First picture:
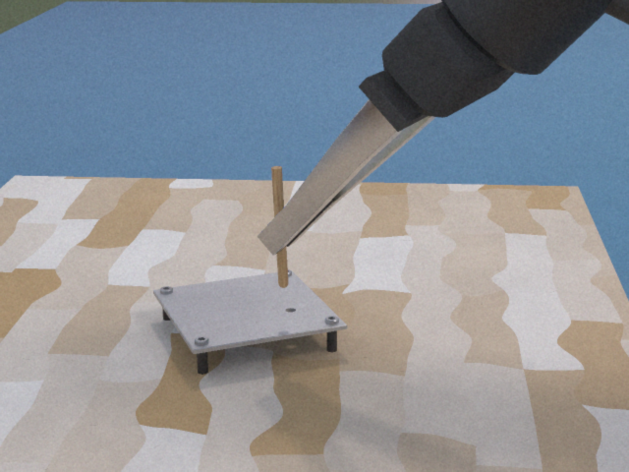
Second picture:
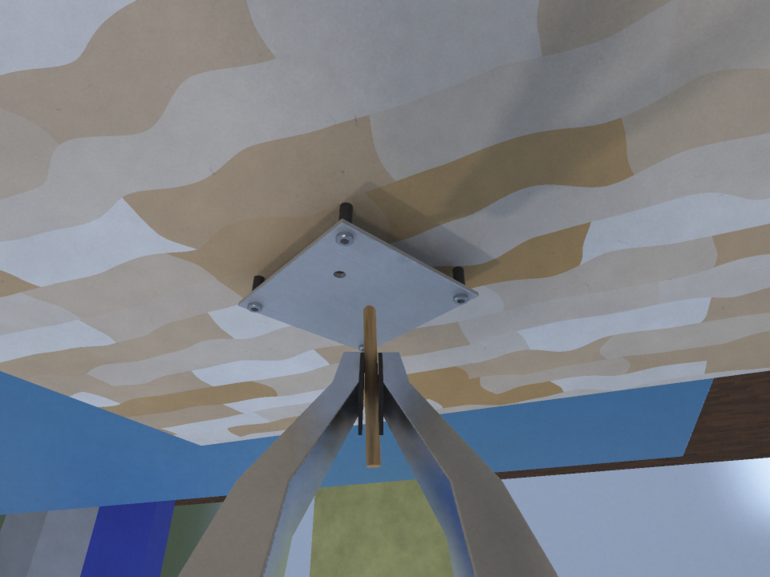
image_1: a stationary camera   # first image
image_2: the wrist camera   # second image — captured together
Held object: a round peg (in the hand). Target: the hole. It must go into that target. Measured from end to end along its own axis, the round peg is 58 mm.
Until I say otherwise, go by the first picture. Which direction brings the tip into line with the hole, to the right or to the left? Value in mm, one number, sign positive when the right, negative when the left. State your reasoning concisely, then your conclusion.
Tip at (283, 287), hole at (290, 310)
Gap along the axis ≈ 16.6 mm
Pushed straight in, it lands at (284, 320)
Its miss has a component of 6.5 px to the left
Scale that way ≈ 2.11 px/mm
Offset = 6.5 / 2.11 = 3.1 mm
Answer: 3.1

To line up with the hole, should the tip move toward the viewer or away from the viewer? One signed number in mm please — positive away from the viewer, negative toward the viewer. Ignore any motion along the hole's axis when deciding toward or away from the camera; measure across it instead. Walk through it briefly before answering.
The first picture: tip at (283, 287), hole at (290, 310)
The second picture: tip at (369, 306), hole at (339, 274)
Let g be the gap along the axis, d the offset away from the first picture's camera, and s the offset to the right in the first picture
s ≈ -3.1 mm
In the first picture it looks 10.5 mm out along the axis: 0.92 g + 0.39 d = 10.5
In the second picture it looks 11.7 mm across the axis (right is positive): -0.82 d - 0.57 s = 11.7
Solving: g = 16.5 mm, d = -12.1 mm
Answer: 12.1

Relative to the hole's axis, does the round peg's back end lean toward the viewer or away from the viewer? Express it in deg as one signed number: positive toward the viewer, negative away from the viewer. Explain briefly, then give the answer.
If it were straight, the round peg would be seen about 68° from end-on
It's seen about 67° from end-on
Its back end leans 68 - 67 = 1° toward the viewer, so its tip points away from the viewer
Answer: 1

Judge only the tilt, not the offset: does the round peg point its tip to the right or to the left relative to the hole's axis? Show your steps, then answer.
Tip at (283, 287)
50 mm back along its center line: (277, 185)
If it were straight, that would be at (282, 184)
The difference has a component of 4.4 px to the left
At about 2.22 px/mm, that's 4.4 / 2.22 = 2.0 mm
Its back end leans asin(2.0 / 50) = 2° that way, so its tip points to the right
Answer: right
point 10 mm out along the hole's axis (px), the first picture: (290, 290)
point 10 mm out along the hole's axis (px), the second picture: (338, 295)
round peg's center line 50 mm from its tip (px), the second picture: (372, 439)
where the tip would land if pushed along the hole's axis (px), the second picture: (369, 269)

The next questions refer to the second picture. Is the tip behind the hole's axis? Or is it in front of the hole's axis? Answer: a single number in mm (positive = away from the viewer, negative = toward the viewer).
-4.0

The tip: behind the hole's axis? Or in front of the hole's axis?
in front

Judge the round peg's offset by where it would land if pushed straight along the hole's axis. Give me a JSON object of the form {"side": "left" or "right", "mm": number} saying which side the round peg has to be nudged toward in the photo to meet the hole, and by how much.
{"side": "left", "mm": 11.9}

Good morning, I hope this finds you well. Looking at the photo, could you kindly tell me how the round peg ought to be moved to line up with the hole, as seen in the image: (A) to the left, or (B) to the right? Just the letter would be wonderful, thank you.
A
